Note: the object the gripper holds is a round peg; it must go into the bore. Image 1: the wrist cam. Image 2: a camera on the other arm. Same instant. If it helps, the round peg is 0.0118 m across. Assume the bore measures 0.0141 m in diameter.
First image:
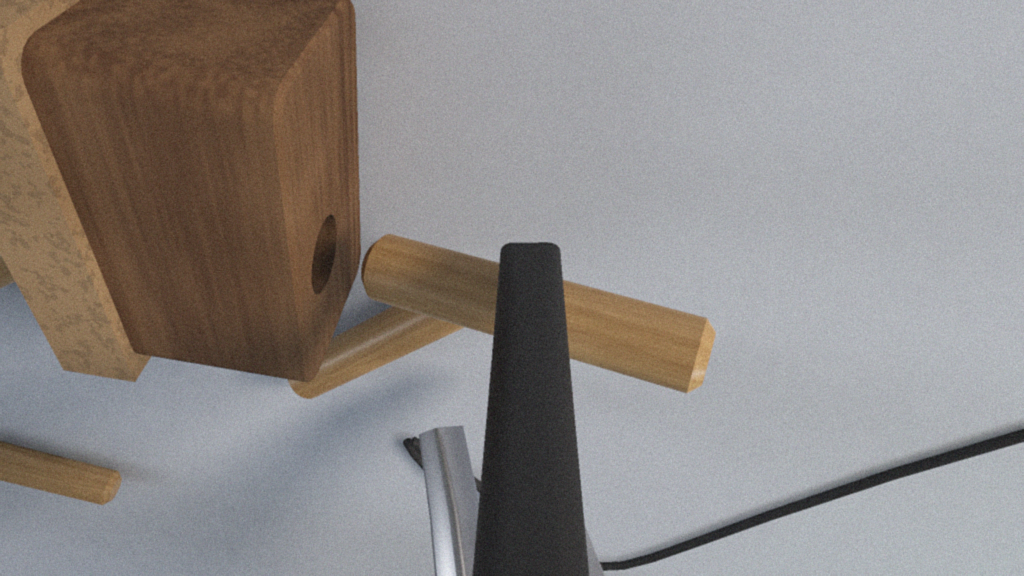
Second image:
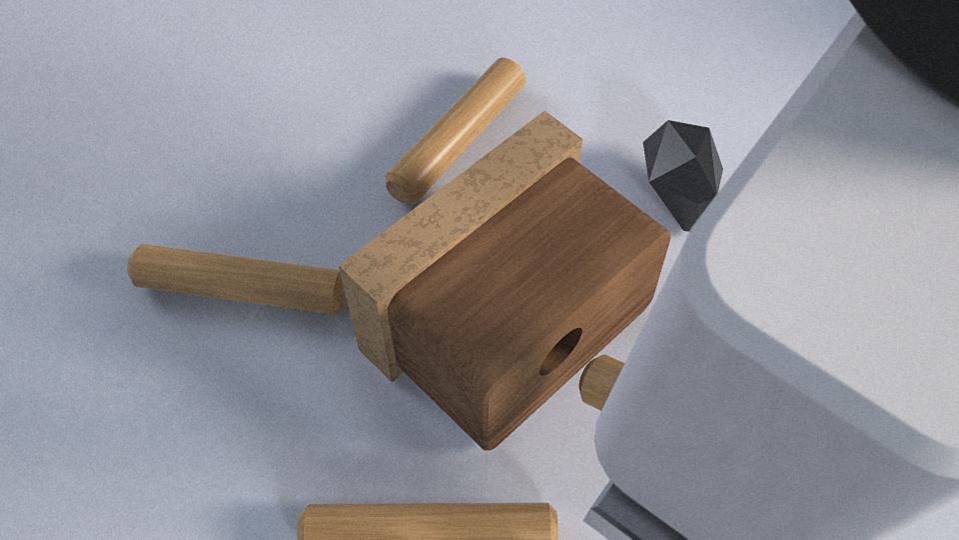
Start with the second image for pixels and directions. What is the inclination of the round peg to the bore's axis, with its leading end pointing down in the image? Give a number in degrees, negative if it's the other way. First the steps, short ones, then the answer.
Leading end at (589, 376)
10 mm back along its center line: (627, 393)
If it were straight, that would be at (622, 405)
The difference has a component of 11.7 px up in the image
At about 4.57 px/mm, that's 11.7 / 4.57 = 2.6 mm
Its tail end leans asin(2.6 / 10) = 15° that way, so its leading end points down in the image
=> 15

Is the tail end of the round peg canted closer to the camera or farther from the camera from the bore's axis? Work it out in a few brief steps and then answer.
If it were straight, the round peg would be seen about 76° from end-on
It's seen about 65° from end-on
Its tail end leans 76 - 65 = 11° closer to the camera, so its leading end points farther from the camera
=> Closer

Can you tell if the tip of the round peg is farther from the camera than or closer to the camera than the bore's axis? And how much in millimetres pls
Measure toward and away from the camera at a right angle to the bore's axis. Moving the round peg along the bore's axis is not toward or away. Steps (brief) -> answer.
The second image: leading end at (589, 376), bore at (561, 351)
The first image: leading end at (374, 264), bore at (324, 254)
Let g be the gap along the axis, d the offset away from the second image's camera, and s the offset downward in the second image
s ≈ -0.1 mm
In the second image it looks 8.3 mm out along the axis: 0.96 g + 0.27 d = 8.3
In the first image it looks 0.2 mm across the axis (down is positive): -0.93 d + 0.36 s = 0.2
Solving: g = 8.7 mm, d = -0.3 mm
=> Closer, 0.3 mm
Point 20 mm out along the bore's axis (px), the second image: (627, 410)
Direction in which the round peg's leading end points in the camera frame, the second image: [-0.77, -0.33, 0.55]
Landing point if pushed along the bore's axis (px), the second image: (561, 351)
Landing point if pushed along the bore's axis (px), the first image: (324, 255)

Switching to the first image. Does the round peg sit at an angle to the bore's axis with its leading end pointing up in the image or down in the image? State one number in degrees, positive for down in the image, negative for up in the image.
-5

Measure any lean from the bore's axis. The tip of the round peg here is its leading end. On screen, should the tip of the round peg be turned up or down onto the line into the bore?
down
